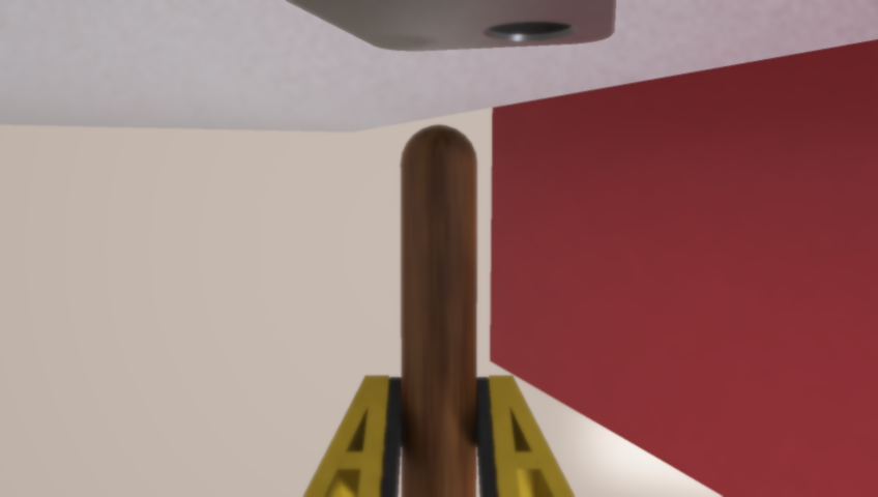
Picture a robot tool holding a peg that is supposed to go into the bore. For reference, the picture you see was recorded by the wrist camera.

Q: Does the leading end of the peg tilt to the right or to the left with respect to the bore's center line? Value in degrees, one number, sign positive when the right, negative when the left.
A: 0
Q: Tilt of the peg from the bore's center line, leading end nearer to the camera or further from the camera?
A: further
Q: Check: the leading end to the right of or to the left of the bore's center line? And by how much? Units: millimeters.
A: left, 15 mm
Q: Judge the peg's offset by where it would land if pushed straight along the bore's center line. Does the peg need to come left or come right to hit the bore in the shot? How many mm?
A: Right, 15 mm
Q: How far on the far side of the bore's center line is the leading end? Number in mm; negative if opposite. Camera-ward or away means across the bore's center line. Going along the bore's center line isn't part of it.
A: 2
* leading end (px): (439, 125)
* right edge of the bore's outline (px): (571, 31)
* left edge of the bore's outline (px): (488, 32)
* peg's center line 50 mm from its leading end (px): (439, 419)
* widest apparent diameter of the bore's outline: 83 px
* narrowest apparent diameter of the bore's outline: 17 px
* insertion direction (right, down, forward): [0.00, -0.99, -0.12]
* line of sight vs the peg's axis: 82°
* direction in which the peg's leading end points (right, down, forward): [0.00, -1.00, -0.05]
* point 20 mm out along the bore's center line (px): (527, 157)
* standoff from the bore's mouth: 15 mm
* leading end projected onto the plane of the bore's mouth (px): (439, 35)
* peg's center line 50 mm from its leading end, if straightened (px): (439, 412)
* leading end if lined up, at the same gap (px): (528, 124)
